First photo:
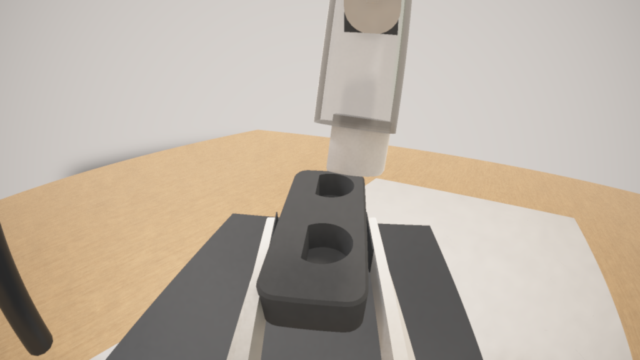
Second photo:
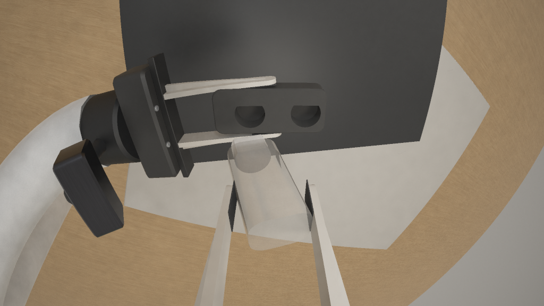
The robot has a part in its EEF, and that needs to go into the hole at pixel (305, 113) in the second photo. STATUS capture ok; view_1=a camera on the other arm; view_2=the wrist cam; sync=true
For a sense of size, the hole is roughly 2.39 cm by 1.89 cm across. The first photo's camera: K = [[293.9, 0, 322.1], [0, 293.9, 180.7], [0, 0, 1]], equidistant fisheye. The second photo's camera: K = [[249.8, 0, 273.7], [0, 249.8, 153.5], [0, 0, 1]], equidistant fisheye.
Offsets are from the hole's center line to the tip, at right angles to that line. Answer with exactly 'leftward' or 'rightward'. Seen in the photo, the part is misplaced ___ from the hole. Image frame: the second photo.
leftward
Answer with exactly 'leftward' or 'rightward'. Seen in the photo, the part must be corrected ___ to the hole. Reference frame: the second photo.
rightward
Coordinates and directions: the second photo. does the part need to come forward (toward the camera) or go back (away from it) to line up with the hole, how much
forward, 5 mm
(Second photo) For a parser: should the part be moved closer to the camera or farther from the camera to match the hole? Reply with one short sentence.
It should be moved closer to the camera.
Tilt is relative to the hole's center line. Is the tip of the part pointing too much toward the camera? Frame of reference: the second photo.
Yes
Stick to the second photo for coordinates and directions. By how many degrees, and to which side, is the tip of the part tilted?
15.2° to the left
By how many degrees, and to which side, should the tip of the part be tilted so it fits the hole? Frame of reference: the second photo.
15.2° to the right
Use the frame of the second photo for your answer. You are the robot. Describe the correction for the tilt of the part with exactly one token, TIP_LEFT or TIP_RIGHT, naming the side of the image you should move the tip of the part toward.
TIP_RIGHT
